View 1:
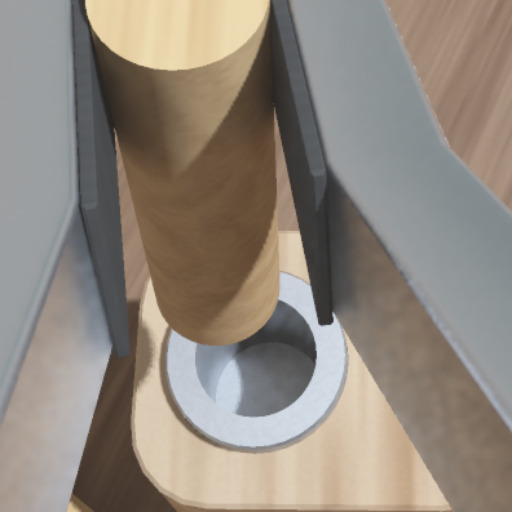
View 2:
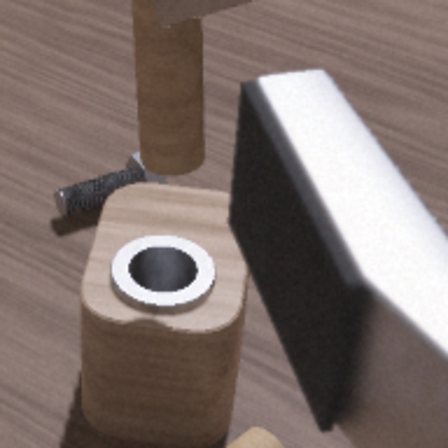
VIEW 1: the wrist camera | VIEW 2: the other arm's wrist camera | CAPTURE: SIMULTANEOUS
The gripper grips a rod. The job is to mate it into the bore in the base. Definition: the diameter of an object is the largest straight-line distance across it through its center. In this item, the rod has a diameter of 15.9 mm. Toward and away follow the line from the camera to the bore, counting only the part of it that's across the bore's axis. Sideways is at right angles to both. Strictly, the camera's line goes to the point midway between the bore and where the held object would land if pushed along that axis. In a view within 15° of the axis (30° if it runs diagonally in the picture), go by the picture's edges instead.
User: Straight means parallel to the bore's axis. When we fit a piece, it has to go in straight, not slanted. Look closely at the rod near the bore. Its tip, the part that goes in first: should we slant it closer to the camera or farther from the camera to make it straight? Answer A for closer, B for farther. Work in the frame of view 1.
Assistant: B
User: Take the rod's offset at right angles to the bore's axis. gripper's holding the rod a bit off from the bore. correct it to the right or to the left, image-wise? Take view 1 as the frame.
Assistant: to the right
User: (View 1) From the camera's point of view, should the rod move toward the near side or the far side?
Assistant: Toward the far side.
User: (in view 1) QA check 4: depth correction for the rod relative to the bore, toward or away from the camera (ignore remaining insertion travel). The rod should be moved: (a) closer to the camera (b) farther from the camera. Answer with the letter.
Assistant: b
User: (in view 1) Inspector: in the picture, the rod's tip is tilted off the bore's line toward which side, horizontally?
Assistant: Left
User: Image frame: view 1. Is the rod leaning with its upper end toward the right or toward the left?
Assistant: Its upper end is leaning toward the right.
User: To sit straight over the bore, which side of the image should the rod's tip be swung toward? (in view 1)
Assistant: Right
